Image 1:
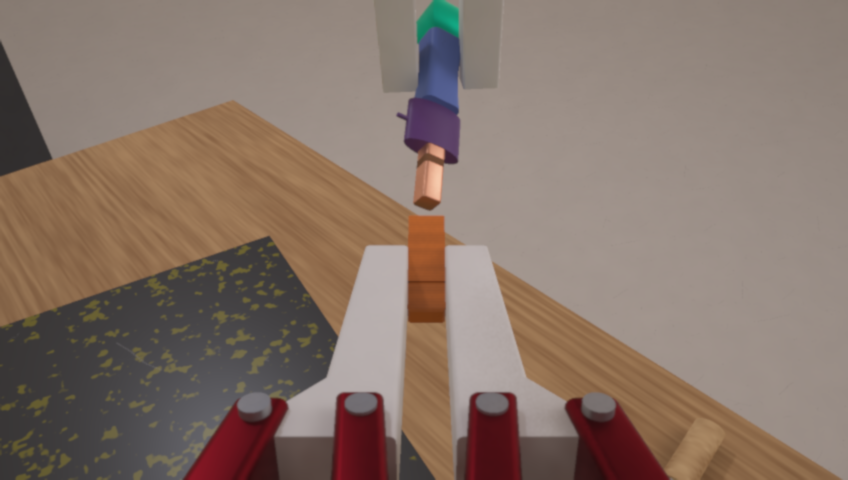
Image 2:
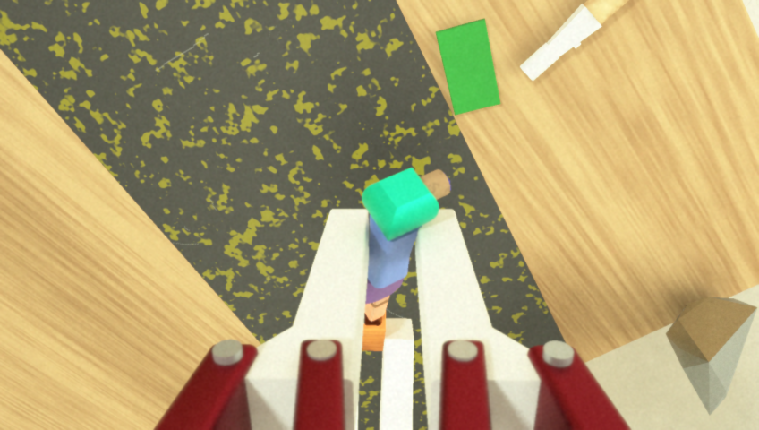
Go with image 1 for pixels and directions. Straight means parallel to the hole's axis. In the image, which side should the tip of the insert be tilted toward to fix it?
Right
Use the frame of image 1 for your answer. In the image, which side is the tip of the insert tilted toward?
Left
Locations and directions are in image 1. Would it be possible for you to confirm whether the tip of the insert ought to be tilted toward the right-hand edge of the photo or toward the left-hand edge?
It ought to be tilted toward the right-hand edge.
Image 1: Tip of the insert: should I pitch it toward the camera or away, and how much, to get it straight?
Away, 3°
